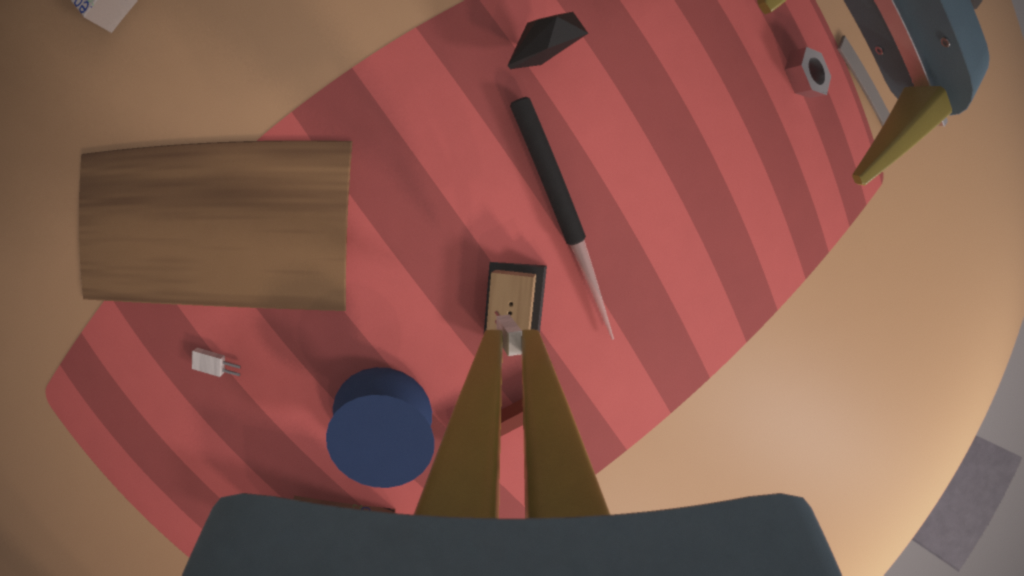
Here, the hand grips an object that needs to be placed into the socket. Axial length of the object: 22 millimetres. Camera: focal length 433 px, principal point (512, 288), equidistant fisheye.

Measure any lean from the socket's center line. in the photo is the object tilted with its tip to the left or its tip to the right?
left
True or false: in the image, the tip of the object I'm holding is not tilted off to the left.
False
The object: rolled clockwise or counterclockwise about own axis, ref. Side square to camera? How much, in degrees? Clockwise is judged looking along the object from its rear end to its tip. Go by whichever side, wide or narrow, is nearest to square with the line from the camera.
30.7° clockwise
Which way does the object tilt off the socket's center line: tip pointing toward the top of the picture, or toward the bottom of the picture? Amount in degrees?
9.4° up
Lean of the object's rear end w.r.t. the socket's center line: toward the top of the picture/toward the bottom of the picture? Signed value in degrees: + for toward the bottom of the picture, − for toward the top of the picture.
9.4
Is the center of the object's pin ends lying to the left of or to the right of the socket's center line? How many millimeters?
3 mm left
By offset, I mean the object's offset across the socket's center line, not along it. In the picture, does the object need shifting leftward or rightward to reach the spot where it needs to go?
It needs shifting rightward.
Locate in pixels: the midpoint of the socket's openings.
(510, 308)
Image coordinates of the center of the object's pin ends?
(496, 317)
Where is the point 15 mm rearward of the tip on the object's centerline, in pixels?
(508, 334)
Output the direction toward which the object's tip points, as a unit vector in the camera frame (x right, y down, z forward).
[-0.28, -0.31, 0.91]
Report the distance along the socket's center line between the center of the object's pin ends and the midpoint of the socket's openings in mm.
Can't tell exactly when looking along the axis: about 5 to 22 mm. A side view would settle it.
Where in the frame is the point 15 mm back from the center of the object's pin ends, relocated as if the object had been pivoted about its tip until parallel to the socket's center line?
(488, 327)
